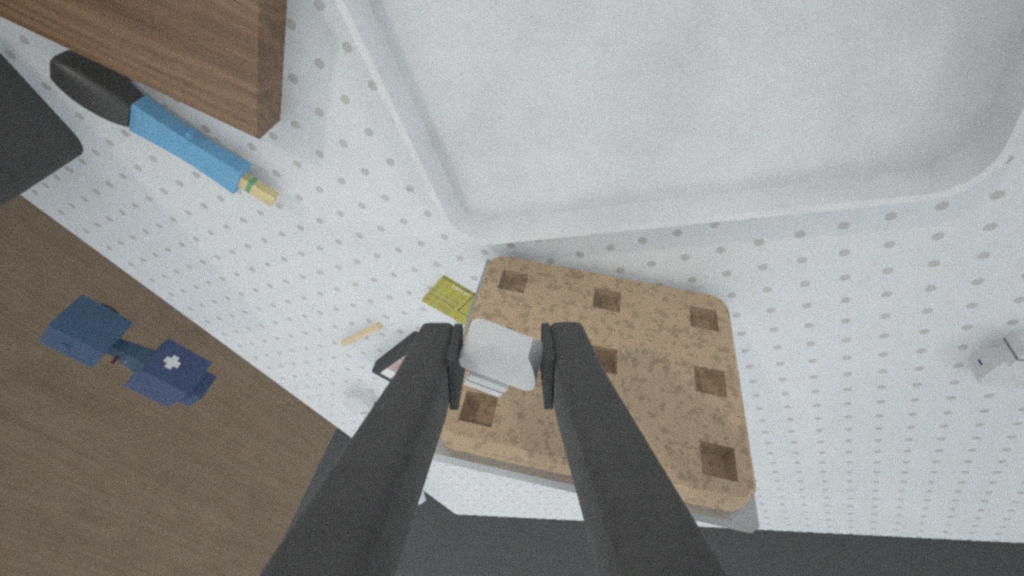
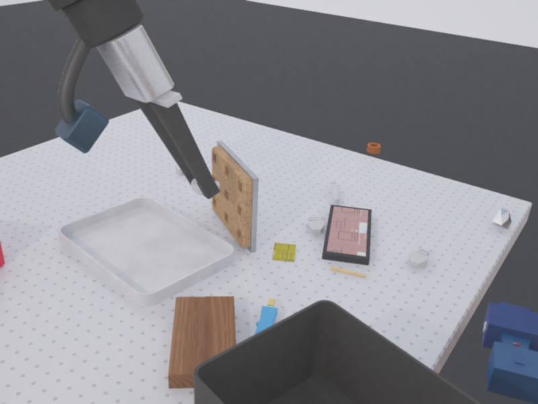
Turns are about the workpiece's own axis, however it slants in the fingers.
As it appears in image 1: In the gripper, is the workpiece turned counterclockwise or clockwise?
Clockwise
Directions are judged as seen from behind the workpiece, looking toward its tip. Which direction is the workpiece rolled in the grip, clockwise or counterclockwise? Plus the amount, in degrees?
Clockwise, 17 degrees
